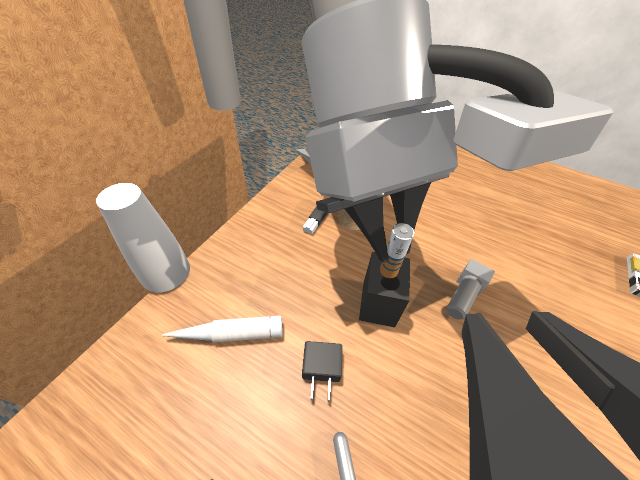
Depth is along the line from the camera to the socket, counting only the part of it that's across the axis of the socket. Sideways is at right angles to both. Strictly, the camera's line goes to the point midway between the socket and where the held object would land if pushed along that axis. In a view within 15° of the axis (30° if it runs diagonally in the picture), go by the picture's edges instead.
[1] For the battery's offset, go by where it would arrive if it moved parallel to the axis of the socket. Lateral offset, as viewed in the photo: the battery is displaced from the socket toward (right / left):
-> Left
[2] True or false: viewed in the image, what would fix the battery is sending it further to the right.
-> True
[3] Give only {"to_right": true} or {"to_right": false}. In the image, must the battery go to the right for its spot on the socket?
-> {"to_right": true}
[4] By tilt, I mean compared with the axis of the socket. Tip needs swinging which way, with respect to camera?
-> Toward the camera.
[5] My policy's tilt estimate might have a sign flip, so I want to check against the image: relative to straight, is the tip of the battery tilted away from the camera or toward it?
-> The tip is tilted away from the camera.
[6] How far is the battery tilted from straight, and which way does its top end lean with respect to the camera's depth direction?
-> 3 degrees, top end toward the camera
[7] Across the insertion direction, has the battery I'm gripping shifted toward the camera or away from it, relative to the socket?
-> It has shifted away from the camera.
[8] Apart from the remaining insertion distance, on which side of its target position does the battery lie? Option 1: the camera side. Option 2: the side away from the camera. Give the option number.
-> 2
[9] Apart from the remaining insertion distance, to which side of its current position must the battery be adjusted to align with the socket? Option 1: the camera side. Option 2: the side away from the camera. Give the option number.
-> 1
